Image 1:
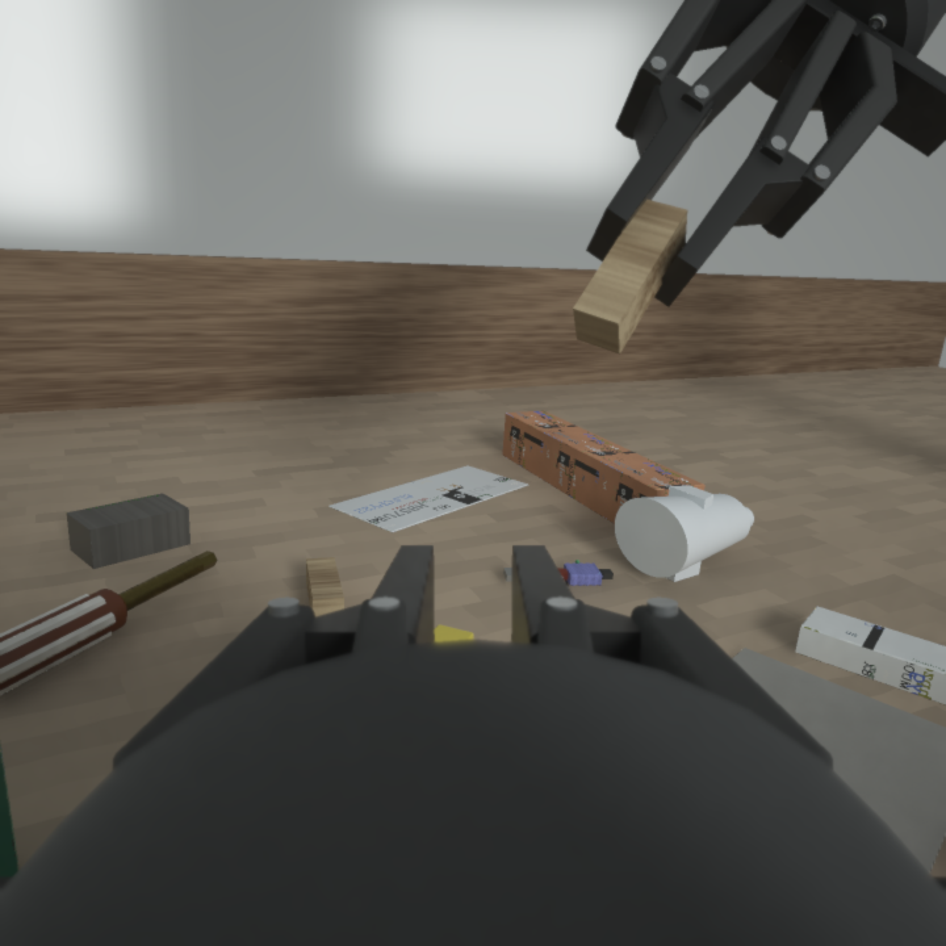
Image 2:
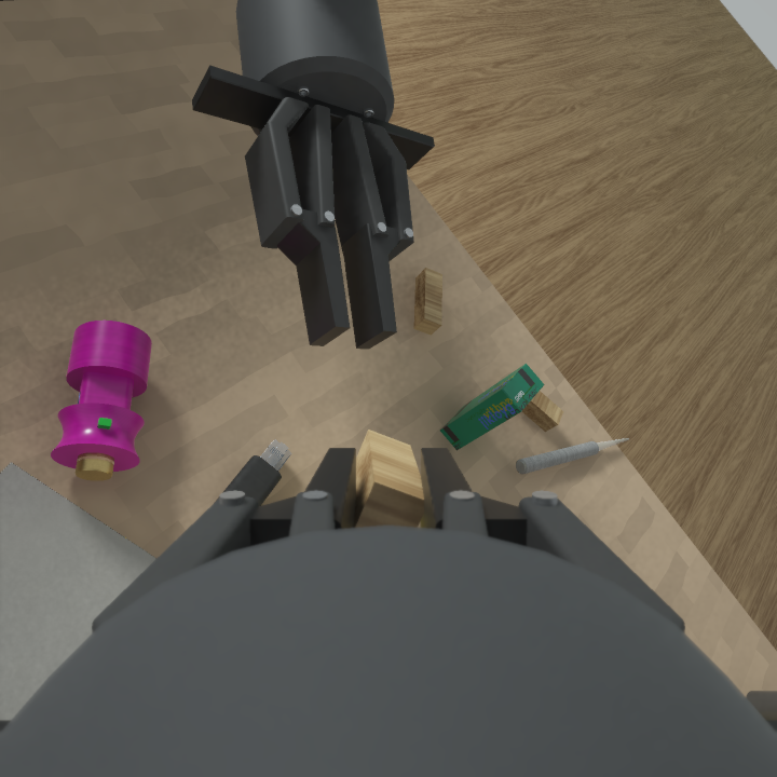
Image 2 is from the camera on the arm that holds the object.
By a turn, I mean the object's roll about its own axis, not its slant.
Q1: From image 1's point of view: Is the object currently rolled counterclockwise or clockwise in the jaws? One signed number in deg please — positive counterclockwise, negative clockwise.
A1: 22.4

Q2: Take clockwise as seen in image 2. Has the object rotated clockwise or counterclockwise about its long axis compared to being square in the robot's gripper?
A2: clockwise

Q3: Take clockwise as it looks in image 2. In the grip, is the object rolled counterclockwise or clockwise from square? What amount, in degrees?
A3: 22.4° clockwise
